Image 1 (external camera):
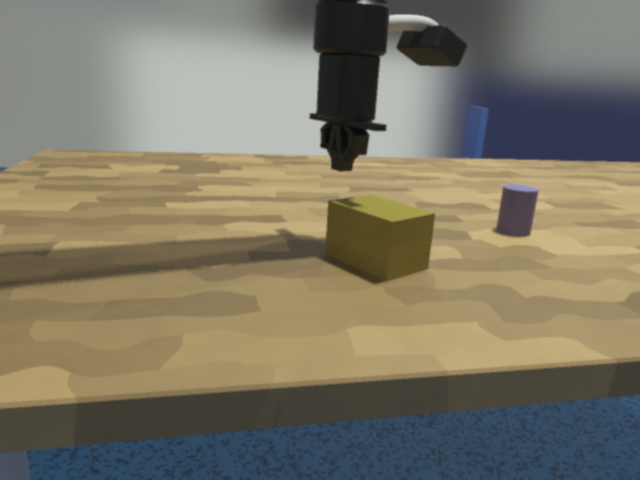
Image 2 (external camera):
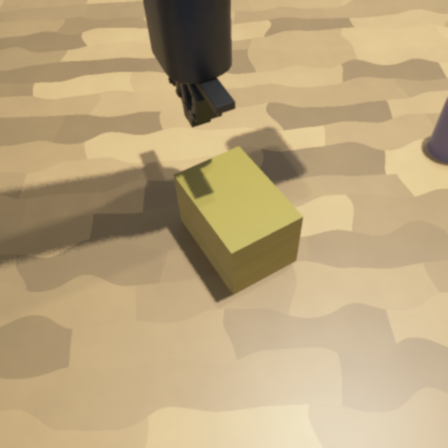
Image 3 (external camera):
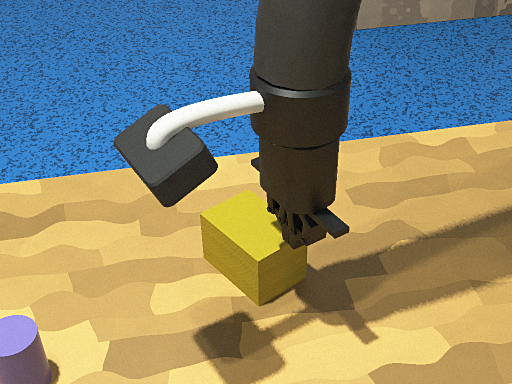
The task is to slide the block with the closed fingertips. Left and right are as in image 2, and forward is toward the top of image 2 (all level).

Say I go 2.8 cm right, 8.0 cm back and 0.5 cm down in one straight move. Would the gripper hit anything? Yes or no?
No
